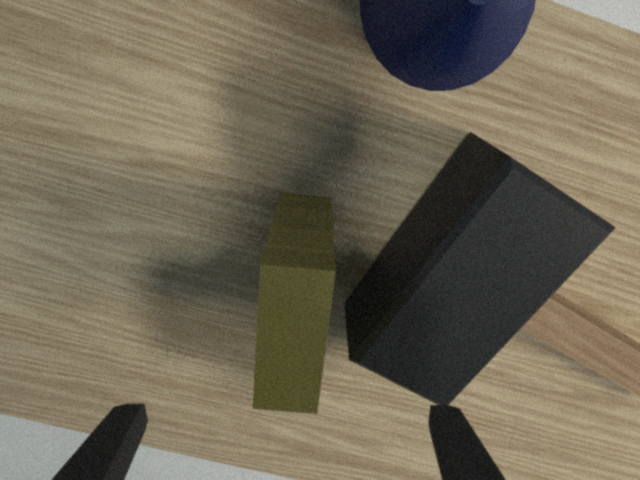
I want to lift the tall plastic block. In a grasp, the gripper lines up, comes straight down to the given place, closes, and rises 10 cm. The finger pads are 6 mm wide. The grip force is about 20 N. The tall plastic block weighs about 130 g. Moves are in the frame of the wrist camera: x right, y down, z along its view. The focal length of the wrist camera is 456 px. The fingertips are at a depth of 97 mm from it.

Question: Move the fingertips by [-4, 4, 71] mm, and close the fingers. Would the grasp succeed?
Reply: No
